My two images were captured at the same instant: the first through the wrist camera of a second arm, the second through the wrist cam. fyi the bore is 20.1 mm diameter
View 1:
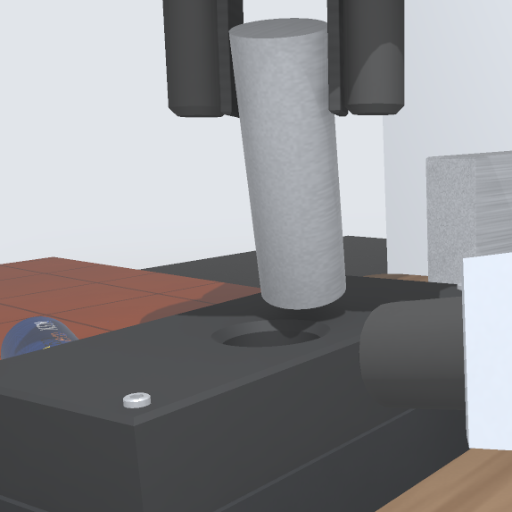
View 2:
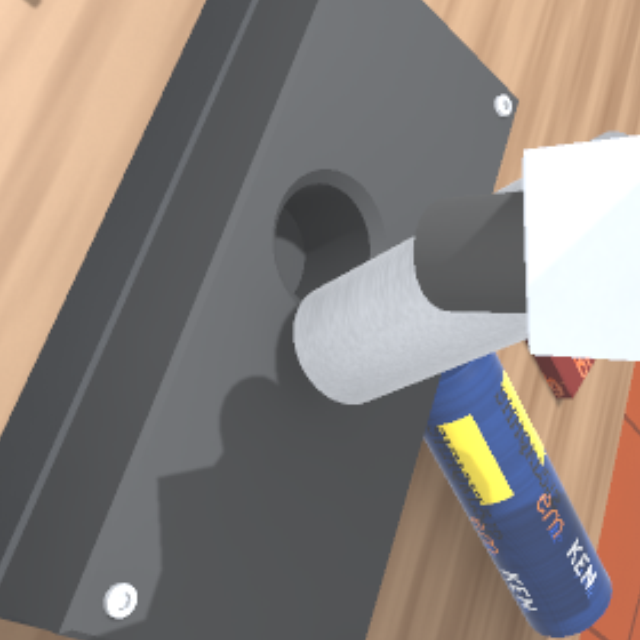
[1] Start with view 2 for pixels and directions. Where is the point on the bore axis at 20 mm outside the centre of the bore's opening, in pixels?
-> [426, 234]
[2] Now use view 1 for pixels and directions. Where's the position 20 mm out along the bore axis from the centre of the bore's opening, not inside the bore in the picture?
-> [264, 233]
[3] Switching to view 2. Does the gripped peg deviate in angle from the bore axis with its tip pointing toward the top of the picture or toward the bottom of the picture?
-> down
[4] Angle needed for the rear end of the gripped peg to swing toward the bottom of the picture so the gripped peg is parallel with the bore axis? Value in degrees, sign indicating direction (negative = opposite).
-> 17
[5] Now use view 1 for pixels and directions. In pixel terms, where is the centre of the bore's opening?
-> [271, 332]
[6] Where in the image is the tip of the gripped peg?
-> [303, 289]
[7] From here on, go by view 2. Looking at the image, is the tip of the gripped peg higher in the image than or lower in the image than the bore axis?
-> lower
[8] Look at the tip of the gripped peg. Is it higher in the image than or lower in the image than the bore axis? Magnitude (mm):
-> lower, 15.3 mm
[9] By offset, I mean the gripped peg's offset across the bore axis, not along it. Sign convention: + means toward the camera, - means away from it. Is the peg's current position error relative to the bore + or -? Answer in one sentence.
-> The error is +.
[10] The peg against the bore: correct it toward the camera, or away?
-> away
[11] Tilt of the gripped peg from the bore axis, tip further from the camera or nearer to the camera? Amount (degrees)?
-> further, 1 degree
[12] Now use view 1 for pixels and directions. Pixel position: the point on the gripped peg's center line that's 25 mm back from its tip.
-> [293, 178]
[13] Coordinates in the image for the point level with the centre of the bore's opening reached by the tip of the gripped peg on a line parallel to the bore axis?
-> [305, 315]
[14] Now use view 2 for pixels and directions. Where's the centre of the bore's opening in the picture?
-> [333, 244]
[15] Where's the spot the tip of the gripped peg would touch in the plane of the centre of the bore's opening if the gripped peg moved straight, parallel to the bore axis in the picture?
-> [317, 344]
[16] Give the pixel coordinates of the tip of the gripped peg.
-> [343, 344]
